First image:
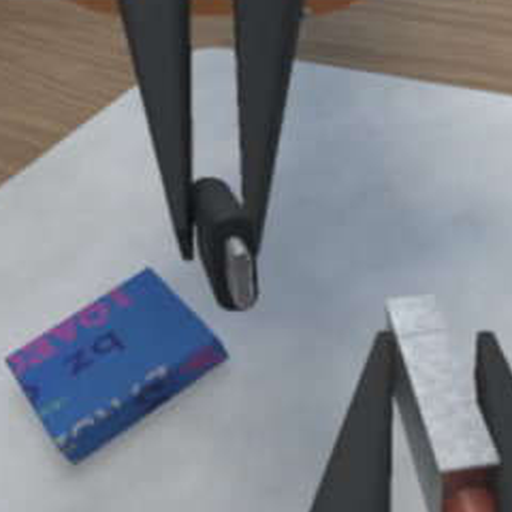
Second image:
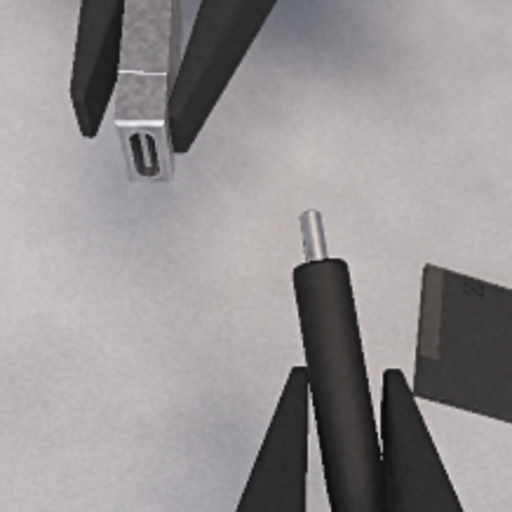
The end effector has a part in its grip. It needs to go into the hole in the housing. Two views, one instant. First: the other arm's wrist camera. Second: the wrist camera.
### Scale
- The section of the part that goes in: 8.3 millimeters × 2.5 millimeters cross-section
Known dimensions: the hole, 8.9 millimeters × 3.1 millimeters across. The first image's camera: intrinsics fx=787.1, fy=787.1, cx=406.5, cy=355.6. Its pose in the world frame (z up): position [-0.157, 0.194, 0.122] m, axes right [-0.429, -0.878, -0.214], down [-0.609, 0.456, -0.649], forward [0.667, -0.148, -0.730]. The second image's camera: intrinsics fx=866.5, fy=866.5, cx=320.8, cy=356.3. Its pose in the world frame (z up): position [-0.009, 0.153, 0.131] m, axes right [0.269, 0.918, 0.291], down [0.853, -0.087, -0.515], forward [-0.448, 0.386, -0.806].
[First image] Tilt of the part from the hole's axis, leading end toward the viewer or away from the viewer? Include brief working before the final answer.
Leading end at (243,280)
30 mm back along its center line: (215,224)
If it were straight, that would be at (235,181)
The difference has a component of 35.2 px away from the viewer
At about 5.46 px/mm, that's 35.2 / 5.46 = 6.4 mm
Its back end leans asin(6.4 / 30) = 12° that way, so its leading end points toward the viewer
Answer: Toward
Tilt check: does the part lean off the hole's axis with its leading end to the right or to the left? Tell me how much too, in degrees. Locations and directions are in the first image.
10° right
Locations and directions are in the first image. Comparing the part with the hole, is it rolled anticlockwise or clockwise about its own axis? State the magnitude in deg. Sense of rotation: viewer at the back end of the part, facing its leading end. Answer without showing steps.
5° anticlockwise
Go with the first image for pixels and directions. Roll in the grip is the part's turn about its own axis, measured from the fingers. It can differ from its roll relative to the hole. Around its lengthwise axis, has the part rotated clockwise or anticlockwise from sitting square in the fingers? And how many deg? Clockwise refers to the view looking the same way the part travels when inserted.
1° anticlockwise
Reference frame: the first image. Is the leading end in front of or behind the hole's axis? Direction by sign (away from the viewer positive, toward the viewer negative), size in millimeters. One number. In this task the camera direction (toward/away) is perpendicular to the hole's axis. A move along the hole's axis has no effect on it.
-5.1
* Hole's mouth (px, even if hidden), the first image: (408,332)
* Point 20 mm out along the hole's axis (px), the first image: (381,252)
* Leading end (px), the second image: (310,222)
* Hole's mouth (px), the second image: (145,155)
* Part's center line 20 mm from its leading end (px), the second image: (337,385)
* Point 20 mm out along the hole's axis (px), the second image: (135,291)
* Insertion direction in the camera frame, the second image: [-0.03, -0.90, 0.43]
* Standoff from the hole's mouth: 12.1 mm
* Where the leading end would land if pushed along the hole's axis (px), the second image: (308,142)
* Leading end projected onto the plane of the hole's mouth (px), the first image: (247,333)
